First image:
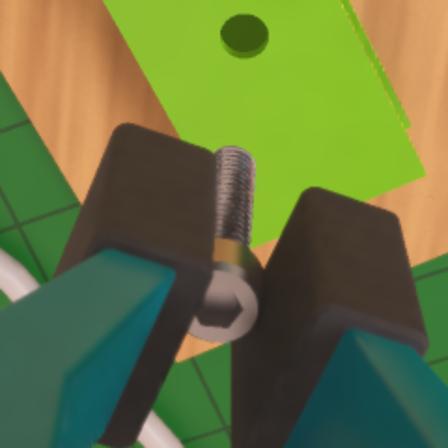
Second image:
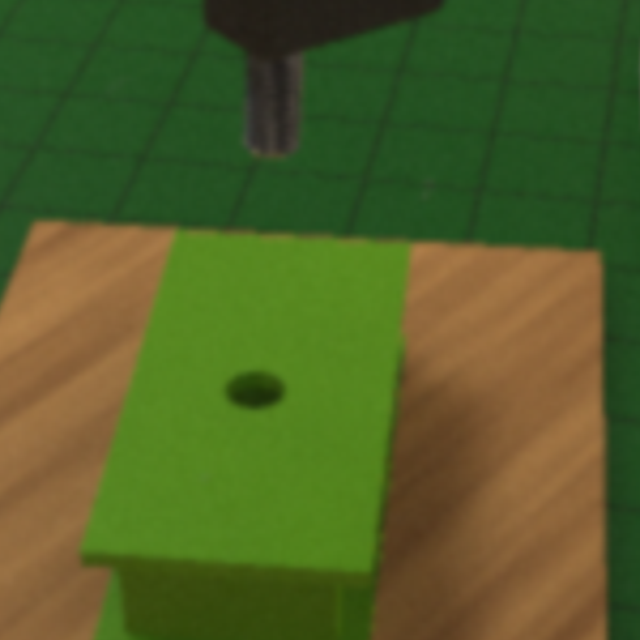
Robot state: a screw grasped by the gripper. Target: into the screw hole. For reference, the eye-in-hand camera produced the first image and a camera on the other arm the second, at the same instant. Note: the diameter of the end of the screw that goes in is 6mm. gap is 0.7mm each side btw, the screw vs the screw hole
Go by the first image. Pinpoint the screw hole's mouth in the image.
(244, 36)

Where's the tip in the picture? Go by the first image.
(231, 166)

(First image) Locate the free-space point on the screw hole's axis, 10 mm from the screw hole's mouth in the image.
(244, 67)

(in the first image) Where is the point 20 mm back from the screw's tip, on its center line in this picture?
(219, 276)

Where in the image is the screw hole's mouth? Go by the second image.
(255, 390)

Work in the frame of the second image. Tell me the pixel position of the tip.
(271, 144)

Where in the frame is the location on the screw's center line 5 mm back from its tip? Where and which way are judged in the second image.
(273, 100)

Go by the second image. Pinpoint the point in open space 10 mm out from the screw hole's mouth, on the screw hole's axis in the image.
(253, 318)

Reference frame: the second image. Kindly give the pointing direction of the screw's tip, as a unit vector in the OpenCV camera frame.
[-0.03, 0.64, 0.77]

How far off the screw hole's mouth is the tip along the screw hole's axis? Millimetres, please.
31.2 mm

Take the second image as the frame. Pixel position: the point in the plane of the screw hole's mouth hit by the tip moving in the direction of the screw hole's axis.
(276, 386)

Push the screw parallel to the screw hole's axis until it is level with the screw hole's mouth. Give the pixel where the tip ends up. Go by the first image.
(233, 48)

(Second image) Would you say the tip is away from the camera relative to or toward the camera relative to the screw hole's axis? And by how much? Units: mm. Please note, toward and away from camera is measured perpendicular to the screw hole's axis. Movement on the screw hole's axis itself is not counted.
Away, 0.7 mm

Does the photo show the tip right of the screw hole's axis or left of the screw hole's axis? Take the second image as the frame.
Right

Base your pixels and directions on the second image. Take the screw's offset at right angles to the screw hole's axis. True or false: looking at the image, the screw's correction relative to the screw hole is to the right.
False

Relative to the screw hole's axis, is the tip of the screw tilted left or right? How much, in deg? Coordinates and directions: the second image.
Left, 2°

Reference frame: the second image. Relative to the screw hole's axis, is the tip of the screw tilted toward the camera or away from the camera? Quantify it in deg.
Away, 2°

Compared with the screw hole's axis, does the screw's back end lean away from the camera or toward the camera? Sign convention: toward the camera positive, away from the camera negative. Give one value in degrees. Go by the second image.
2

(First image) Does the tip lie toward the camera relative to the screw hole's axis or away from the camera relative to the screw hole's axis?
Away

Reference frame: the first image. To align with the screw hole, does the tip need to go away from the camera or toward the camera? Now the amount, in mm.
Toward, 2.0 mm
